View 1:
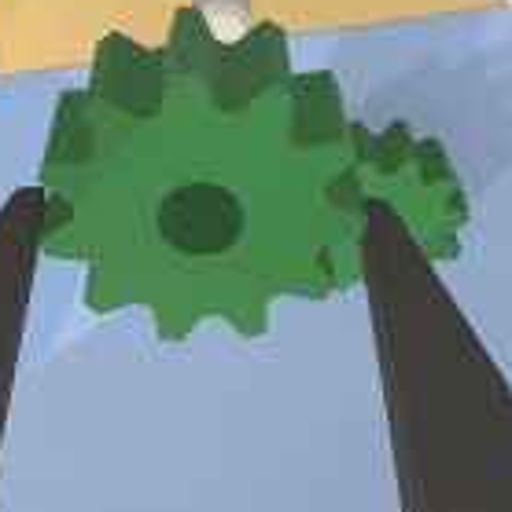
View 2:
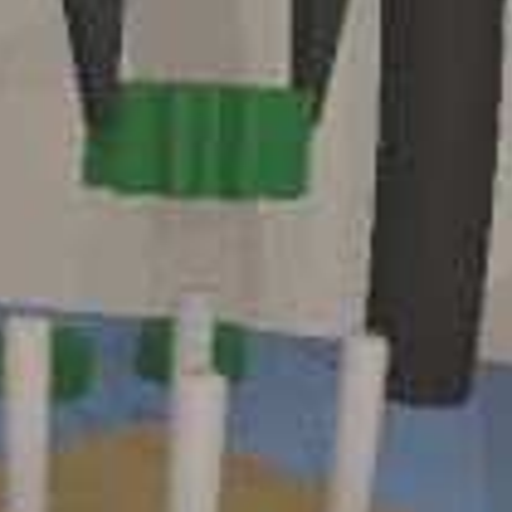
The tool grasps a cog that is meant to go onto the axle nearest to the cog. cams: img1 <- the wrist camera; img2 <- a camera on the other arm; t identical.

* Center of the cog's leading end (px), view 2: (195, 186)
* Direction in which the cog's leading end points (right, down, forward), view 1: [0.01, -0.45, 0.89]
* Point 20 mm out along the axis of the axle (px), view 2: (205, 290)
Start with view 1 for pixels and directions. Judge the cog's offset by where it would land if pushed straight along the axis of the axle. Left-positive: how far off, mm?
4 mm
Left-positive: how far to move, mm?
-4 mm
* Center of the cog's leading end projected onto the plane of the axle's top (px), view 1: (202, 32)
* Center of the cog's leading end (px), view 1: (201, 141)
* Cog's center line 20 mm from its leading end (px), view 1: (200, 207)
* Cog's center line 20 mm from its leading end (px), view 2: (198, 99)
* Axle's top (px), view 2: (200, 372)
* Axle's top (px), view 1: (222, 34)
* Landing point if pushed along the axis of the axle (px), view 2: (185, 374)
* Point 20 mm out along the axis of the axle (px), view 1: (223, 78)
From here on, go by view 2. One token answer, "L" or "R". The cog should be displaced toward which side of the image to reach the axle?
R
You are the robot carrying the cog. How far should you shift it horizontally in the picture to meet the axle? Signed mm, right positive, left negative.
+3 mm
